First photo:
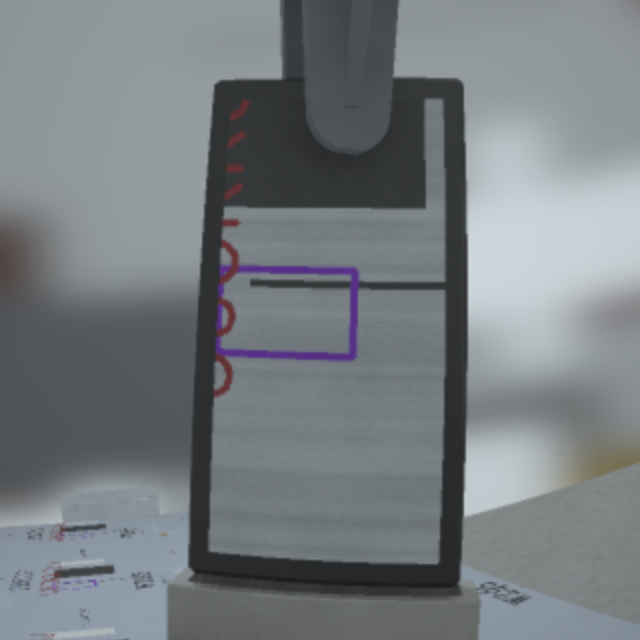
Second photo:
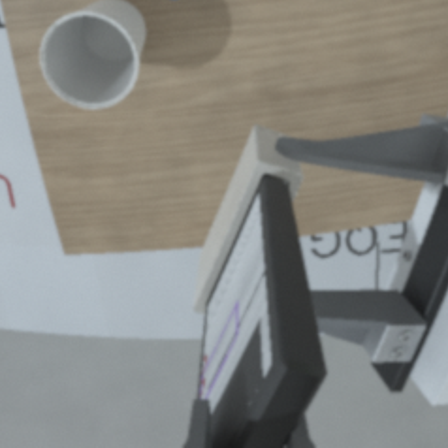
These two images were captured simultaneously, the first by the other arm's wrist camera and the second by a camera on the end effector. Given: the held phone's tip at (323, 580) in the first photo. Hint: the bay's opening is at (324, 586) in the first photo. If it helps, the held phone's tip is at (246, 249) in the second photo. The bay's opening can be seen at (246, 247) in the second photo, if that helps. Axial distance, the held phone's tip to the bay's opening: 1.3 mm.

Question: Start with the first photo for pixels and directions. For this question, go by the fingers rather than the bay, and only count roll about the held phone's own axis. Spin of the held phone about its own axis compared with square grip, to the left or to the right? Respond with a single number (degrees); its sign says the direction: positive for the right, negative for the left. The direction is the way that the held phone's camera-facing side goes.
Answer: -22
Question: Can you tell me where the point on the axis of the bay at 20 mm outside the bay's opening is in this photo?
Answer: (327, 483)
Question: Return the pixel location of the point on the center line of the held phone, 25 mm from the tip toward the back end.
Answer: (327, 449)
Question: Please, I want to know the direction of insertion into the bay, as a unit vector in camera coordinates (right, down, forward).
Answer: [-0.03, 0.96, -0.26]
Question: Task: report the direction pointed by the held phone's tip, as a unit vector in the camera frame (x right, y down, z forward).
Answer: [-0.03, 0.96, -0.27]
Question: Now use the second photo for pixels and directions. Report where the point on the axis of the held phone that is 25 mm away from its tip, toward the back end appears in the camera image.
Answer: (246, 288)
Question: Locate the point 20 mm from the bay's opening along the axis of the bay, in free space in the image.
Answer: (247, 277)
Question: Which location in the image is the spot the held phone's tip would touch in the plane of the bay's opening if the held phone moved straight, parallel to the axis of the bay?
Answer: (246, 247)
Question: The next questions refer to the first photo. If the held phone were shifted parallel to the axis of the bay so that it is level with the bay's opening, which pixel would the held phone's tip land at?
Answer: (323, 586)
